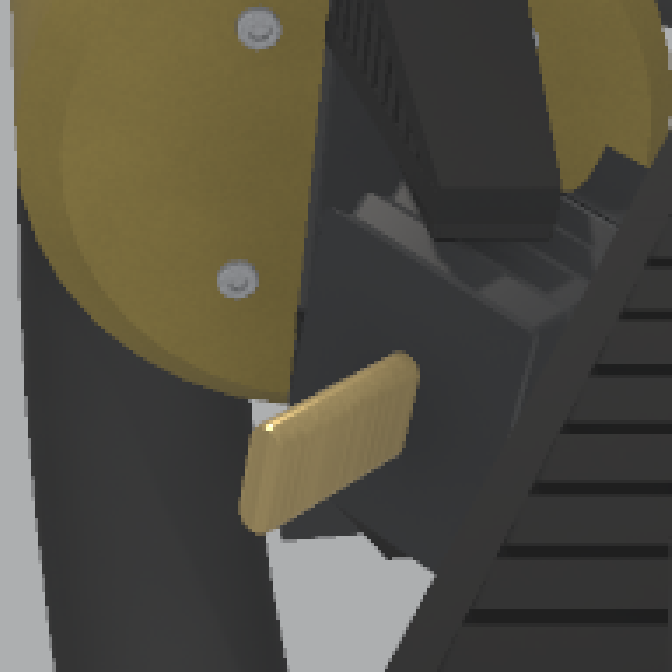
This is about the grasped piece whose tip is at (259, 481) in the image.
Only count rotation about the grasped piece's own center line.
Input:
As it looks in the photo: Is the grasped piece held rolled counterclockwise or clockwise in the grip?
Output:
Clockwise

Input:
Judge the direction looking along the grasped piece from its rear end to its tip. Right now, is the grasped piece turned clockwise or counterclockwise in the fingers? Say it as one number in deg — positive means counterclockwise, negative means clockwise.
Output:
4

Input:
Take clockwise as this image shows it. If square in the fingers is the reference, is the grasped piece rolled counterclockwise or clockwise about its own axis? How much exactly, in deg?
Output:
Clockwise, 4°

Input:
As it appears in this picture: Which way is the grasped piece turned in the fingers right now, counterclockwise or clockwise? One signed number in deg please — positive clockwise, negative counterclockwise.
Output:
4
